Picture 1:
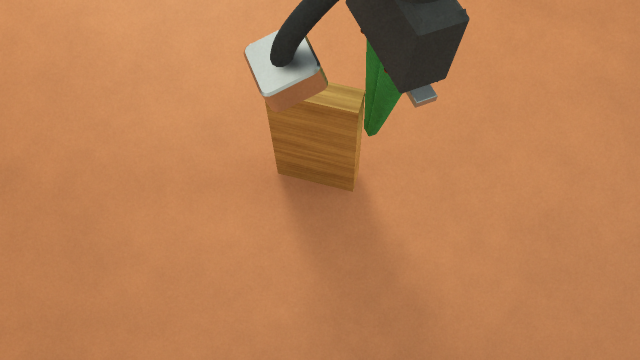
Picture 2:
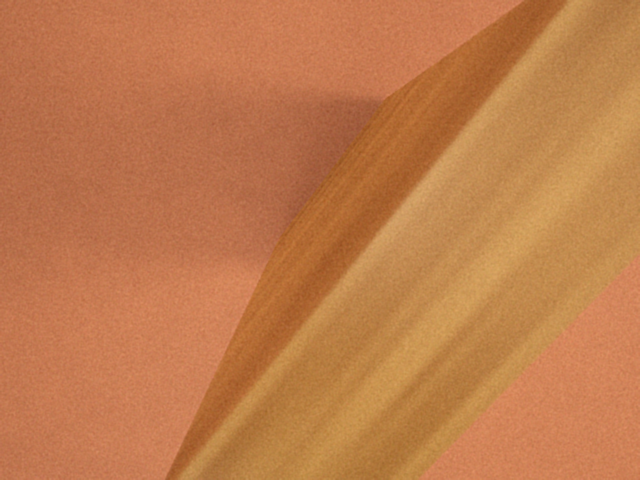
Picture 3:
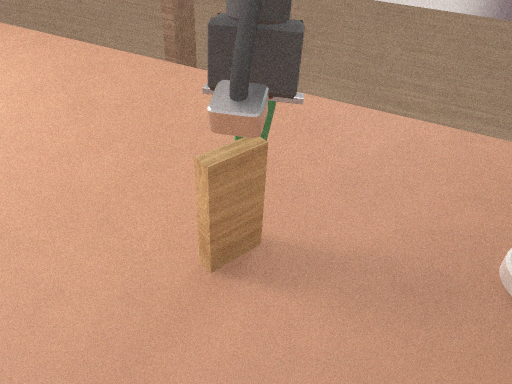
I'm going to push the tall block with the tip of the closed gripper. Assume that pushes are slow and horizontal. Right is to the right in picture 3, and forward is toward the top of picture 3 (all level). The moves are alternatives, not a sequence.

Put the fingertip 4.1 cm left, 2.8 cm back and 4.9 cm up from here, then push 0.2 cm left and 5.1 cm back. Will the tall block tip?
Yes

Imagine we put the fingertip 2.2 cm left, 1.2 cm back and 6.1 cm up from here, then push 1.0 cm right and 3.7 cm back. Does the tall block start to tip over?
Yes.

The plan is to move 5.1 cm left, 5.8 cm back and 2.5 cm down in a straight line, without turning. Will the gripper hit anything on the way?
Yes.
